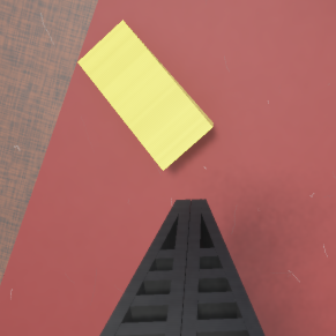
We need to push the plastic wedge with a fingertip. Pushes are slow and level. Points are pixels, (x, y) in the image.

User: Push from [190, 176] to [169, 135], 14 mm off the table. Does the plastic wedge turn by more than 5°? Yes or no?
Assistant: No

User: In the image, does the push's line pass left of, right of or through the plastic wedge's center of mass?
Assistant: Through it
